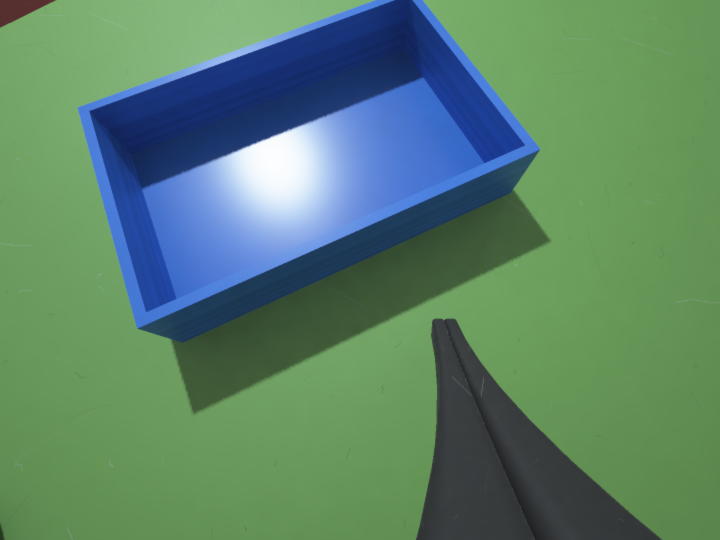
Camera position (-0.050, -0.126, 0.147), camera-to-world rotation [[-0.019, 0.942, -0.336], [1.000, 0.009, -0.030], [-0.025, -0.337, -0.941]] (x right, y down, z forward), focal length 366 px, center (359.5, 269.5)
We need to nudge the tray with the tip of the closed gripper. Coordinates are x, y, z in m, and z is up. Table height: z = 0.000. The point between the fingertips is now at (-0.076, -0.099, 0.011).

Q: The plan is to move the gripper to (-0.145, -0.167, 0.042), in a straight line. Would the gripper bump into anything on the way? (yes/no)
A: yes
